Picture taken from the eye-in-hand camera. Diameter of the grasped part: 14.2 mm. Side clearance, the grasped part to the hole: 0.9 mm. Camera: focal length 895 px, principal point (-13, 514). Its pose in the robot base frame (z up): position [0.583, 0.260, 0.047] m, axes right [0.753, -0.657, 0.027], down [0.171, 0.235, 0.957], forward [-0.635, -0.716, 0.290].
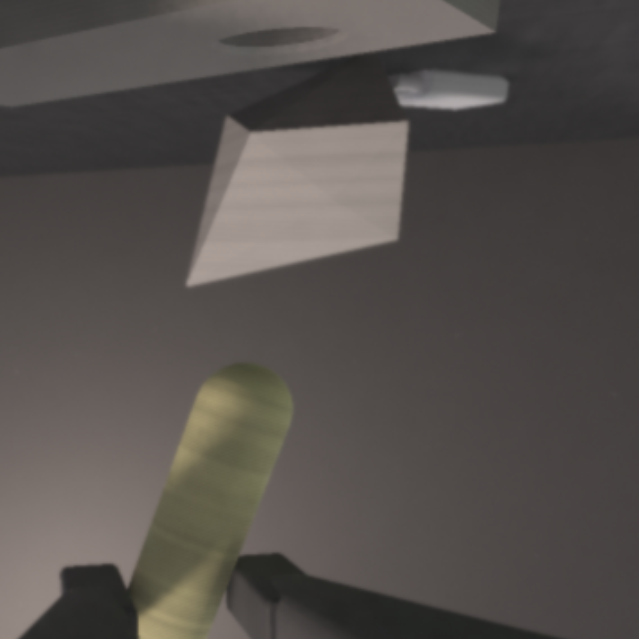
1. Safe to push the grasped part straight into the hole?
No. Swing the grasped part's tail end 17° to the right and 9° further from the camera, pivoting on its leading end. Then slide it straight in.
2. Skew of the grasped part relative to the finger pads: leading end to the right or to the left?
right
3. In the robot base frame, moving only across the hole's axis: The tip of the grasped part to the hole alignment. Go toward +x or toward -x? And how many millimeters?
-x, 0.3 mm
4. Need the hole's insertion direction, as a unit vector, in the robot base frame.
[0.00, 0.00, -1.00]
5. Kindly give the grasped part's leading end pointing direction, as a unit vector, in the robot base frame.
[0.20, -0.26, -0.94]
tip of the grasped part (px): (259, 365)
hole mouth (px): (278, 42)
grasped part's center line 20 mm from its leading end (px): (212, 491)
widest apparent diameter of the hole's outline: 124 px
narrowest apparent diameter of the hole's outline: 23 px
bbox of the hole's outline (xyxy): [217, 28, 341, 54]
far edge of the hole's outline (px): (277, 53)
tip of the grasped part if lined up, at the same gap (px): (258, 364)
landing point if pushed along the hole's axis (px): (279, 41)
